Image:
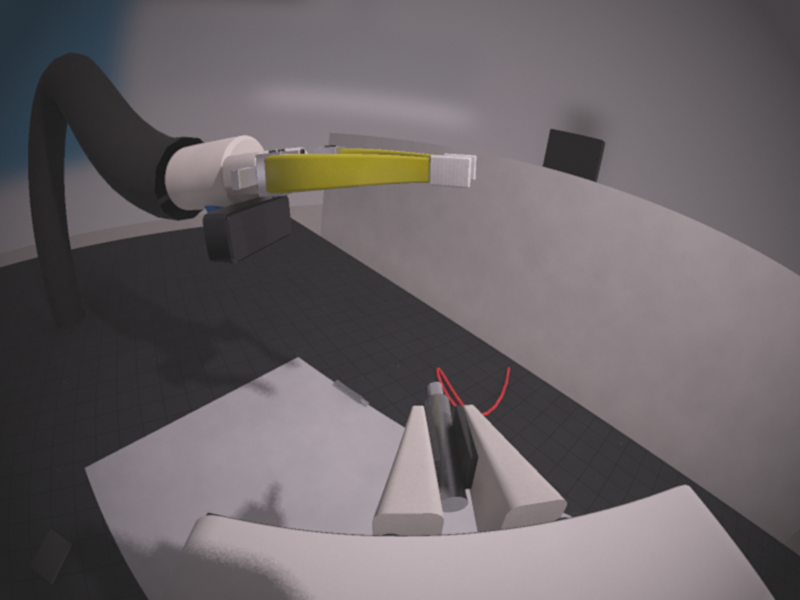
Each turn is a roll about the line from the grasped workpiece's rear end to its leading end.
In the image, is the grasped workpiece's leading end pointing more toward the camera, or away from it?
away
